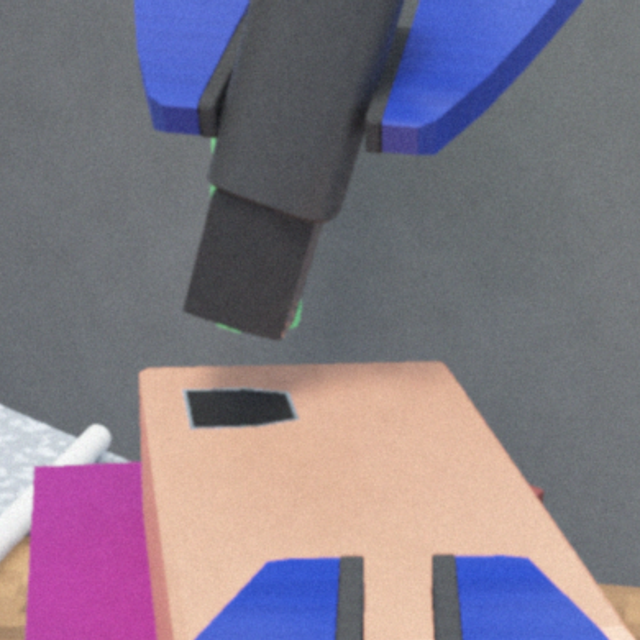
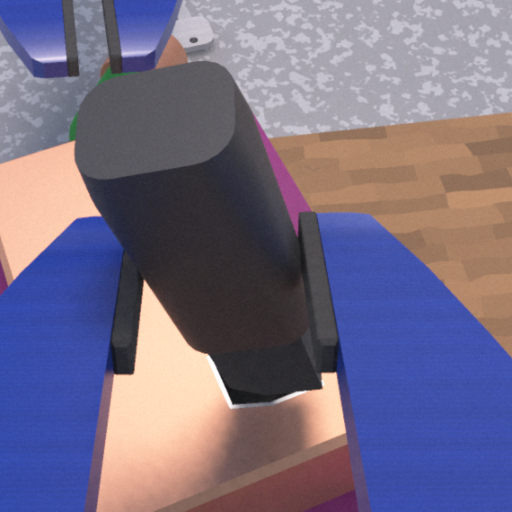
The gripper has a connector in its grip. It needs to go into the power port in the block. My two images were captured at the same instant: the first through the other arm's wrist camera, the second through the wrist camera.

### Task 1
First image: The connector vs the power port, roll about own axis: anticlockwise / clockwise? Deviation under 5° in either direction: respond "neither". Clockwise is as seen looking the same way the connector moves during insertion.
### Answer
Clockwise
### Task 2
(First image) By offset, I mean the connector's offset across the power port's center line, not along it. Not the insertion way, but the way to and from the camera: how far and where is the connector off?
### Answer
5 mm too far from the camera
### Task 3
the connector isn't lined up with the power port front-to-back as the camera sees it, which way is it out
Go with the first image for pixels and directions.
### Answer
back, away from the camera
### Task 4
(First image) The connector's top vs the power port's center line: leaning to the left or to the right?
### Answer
Right
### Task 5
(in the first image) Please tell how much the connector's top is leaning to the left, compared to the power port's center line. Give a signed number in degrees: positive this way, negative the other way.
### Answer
-13.8
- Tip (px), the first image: [240, 316]
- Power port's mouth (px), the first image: [240, 407]
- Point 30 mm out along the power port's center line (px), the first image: [243, 198]
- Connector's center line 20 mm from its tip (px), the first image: [278, 181]
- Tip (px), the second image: [273, 356]
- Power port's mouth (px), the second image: [262, 365]
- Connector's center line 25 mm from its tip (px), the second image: [233, 277]
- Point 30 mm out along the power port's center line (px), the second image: [265, 264]
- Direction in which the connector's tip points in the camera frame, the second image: [0.27, 0.57, 0.77]
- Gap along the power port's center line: 12 mm
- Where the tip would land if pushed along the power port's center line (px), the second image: [271, 391]
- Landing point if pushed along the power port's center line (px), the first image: [239, 394]
